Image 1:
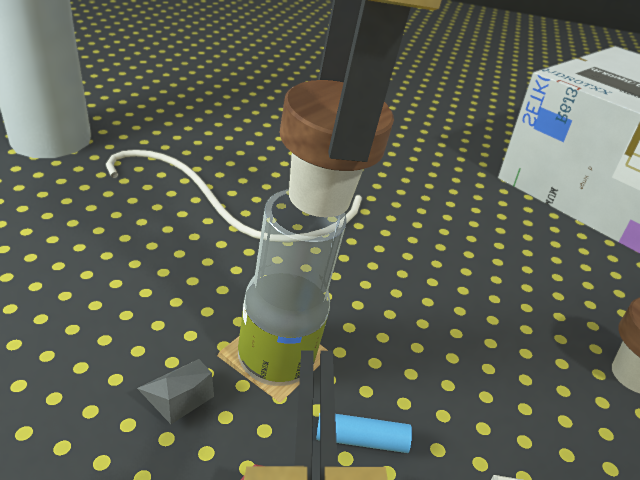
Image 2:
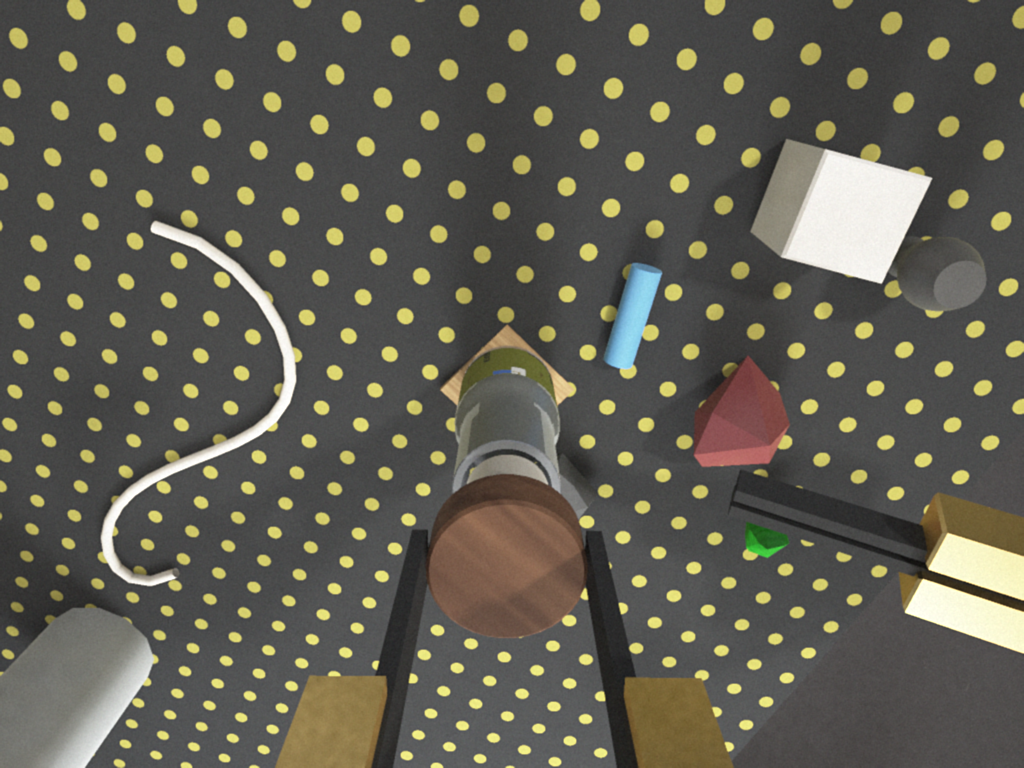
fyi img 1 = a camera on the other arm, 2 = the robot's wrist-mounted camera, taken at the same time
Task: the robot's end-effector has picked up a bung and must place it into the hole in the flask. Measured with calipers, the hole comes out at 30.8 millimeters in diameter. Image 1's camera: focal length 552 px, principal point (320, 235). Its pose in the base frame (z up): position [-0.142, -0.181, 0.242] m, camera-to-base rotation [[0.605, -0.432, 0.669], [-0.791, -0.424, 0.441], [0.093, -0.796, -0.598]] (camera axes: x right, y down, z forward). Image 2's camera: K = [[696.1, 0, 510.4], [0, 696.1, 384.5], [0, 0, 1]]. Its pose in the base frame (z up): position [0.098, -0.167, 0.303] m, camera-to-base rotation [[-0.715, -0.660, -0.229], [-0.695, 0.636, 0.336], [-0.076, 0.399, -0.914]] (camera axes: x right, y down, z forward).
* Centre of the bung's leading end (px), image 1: (319, 197)
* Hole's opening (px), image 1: (306, 213)
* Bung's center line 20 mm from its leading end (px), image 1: (328, 158)
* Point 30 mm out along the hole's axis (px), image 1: (318, 156)
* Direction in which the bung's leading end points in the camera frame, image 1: [-0.18, 0.74, 0.64]
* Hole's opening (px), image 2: (506, 490)
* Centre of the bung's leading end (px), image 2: (507, 492)
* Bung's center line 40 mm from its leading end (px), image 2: (506, 563)
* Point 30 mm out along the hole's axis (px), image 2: (506, 538)
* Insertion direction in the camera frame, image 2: [0.00, -0.33, 0.94]
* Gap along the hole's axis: 9.5 mm
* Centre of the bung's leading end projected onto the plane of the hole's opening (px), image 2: (507, 479)
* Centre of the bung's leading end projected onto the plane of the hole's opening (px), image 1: (315, 214)
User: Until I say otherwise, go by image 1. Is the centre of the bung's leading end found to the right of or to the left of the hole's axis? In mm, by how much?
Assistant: Right, 4.2 mm
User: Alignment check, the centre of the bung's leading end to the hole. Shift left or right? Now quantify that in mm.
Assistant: Left, 4.2 mm
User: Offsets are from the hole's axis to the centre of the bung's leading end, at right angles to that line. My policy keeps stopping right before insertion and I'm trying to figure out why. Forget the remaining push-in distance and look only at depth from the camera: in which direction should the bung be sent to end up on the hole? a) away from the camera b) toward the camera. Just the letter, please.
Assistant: b
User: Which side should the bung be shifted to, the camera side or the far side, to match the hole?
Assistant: The camera side, 0.7 mm.
